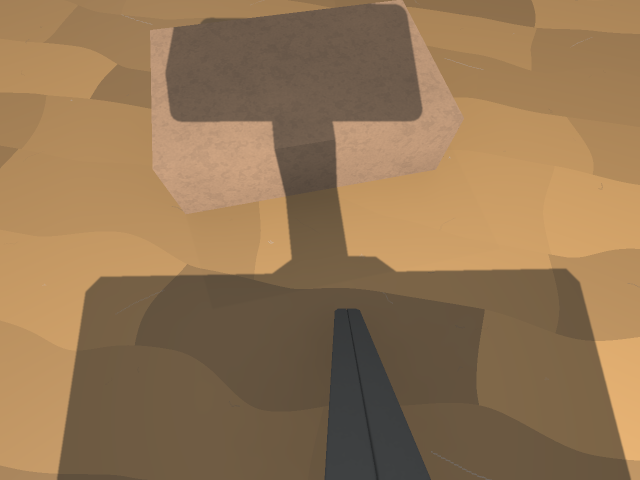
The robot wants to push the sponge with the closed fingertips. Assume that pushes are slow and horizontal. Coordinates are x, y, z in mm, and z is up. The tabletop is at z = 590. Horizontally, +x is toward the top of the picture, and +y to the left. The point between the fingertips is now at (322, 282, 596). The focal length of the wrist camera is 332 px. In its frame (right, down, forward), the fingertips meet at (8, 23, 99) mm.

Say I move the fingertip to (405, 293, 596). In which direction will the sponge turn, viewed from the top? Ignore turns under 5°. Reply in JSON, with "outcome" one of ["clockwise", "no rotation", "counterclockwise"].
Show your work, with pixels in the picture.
The push goes from (346, 316) to (311, 108).
In the picture, it goes mostly up.
The center of mass is at (298, 102). Projected to the push's height, it's at (299, 117).
The push's line passes right of the center of mass.
Pushing up, right of the center of mass, turns it counterclockwise.
Answer: {"outcome": "counterclockwise"}
